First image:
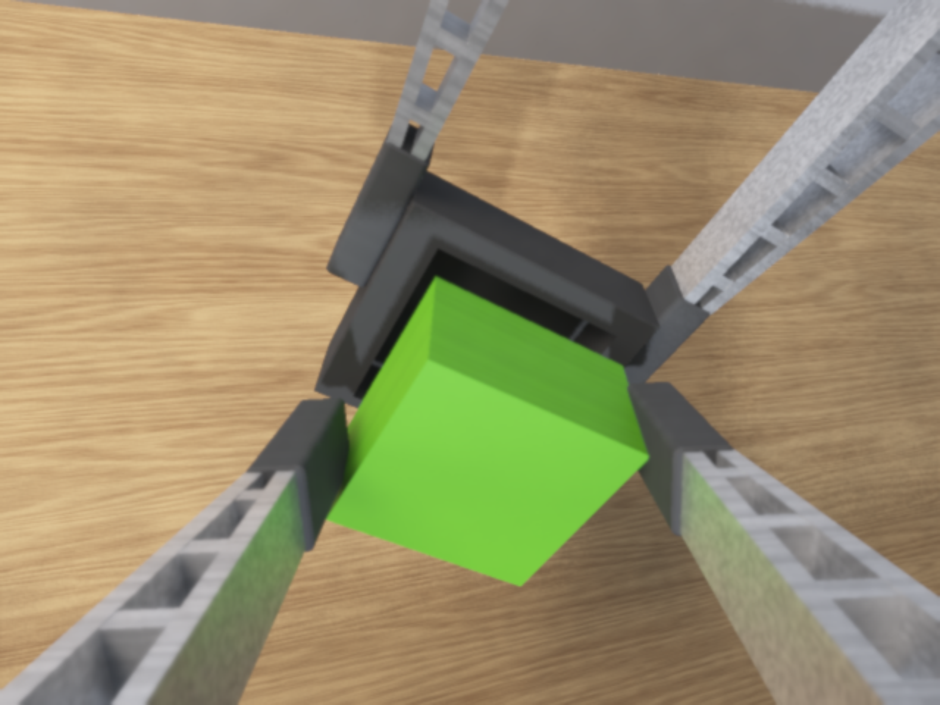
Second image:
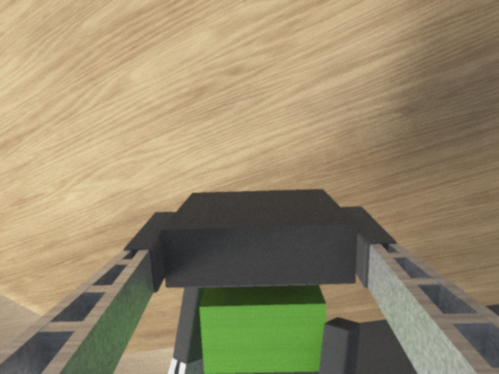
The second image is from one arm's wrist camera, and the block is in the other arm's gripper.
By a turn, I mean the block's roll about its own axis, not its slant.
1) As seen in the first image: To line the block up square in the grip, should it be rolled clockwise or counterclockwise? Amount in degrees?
32 degrees counterclockwise

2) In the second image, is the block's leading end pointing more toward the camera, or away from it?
Toward

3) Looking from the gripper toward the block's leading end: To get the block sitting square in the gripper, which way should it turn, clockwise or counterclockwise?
Counterclockwise
